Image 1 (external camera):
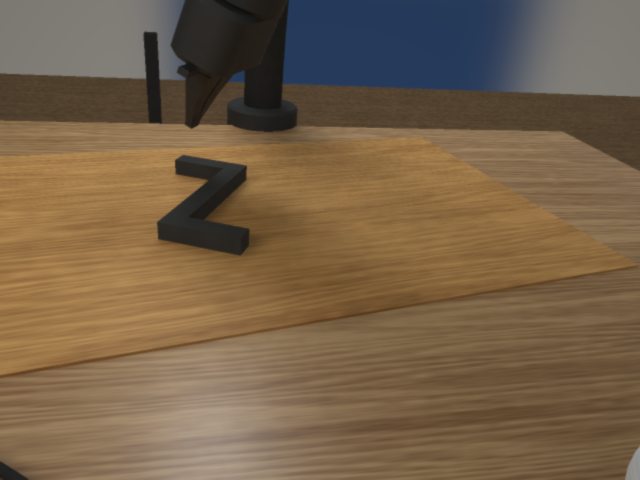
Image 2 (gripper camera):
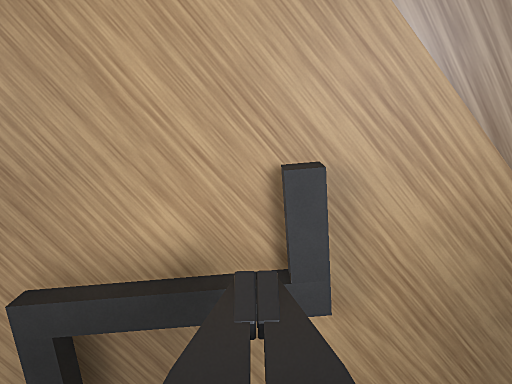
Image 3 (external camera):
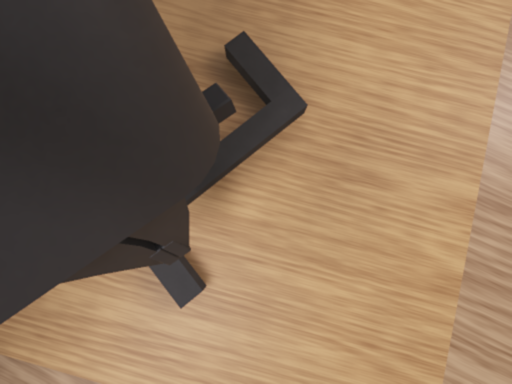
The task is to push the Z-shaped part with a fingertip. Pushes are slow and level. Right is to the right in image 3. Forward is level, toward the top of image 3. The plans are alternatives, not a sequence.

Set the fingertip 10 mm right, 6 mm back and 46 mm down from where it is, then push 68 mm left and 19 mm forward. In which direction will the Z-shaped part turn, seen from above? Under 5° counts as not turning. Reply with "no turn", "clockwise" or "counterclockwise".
clockwise

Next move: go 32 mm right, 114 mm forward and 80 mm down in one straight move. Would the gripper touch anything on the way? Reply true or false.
true

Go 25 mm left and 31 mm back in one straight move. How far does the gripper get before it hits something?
All the way
